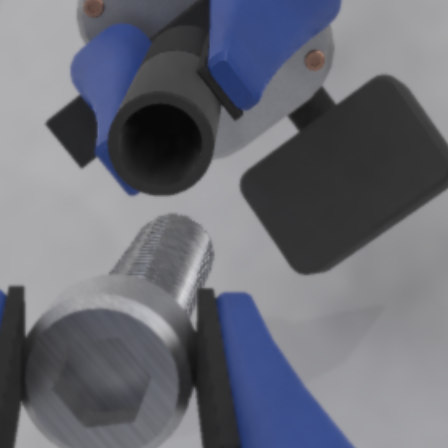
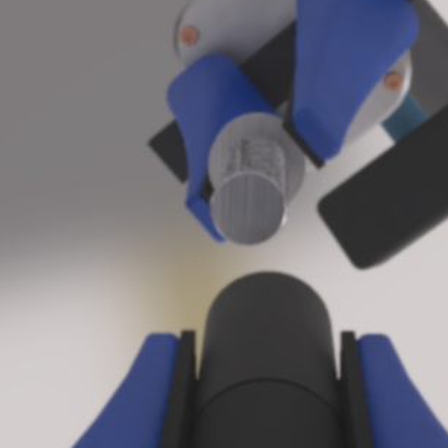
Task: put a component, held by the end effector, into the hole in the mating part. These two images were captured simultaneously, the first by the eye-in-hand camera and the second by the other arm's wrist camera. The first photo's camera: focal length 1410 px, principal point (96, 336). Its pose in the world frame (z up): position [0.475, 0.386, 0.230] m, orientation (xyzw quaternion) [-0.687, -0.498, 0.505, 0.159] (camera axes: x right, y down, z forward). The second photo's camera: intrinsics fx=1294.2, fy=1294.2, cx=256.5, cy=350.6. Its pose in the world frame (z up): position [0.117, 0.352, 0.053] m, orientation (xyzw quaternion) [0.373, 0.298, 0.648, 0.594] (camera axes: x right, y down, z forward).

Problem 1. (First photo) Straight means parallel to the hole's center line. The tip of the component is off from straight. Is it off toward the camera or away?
away

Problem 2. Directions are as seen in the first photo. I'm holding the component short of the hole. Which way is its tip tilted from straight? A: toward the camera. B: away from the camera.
B
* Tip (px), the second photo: (248, 209)
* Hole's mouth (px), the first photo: (160, 145)
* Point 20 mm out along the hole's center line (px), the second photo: (268, 284)
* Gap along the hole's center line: 24.9 mm
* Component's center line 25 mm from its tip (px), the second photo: (253, 186)
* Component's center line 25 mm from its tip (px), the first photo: (151, 293)
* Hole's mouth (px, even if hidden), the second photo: (268, 330)
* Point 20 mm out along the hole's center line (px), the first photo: (149, 176)
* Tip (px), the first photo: (174, 251)
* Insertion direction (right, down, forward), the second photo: [-0.01, 0.36, -0.93]

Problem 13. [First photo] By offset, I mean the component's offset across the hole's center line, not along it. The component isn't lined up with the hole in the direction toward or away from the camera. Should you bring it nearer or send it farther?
Nearer

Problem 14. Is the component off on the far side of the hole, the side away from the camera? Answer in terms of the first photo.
Yes

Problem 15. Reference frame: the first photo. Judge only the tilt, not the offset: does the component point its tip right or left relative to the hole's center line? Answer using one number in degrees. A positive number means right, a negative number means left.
4

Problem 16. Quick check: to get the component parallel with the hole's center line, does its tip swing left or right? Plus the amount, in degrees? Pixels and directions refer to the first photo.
4° left
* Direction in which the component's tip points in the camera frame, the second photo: [-0.02, 0.26, -0.96]
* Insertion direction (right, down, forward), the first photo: [0.12, -0.36, 0.93]
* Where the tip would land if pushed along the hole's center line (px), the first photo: (184, 205)
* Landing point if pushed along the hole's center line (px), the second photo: (245, 257)

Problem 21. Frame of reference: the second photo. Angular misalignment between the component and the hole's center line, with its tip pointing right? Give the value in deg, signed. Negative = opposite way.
-1

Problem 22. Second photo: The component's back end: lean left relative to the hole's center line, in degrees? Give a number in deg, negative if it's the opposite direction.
-1

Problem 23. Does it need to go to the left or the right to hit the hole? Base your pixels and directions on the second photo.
right

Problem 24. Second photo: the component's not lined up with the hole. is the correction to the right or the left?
to the right
